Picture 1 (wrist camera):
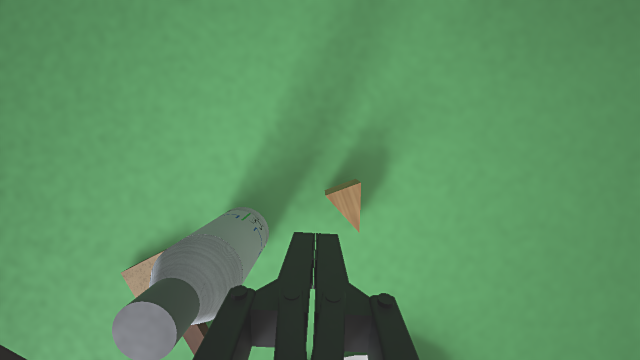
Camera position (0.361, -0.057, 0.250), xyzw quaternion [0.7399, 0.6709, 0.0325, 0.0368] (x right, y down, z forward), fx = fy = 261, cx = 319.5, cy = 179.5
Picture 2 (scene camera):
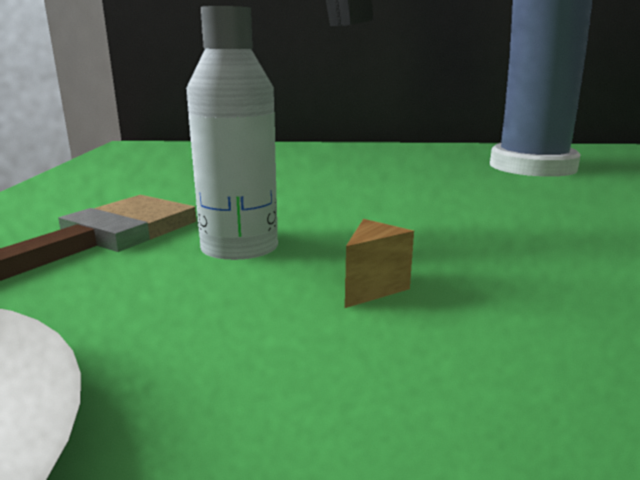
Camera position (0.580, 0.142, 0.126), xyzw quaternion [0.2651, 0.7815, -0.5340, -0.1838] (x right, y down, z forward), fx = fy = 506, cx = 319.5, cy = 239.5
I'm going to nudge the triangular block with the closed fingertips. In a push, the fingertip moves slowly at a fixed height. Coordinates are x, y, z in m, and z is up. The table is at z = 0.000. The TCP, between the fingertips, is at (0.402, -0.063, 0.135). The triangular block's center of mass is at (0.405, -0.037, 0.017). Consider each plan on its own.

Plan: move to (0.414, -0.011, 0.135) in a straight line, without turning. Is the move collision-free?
Yes

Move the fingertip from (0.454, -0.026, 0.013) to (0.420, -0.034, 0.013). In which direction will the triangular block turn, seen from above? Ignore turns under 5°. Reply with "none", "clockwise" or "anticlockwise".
none

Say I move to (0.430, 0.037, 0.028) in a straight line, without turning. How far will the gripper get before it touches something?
All the way
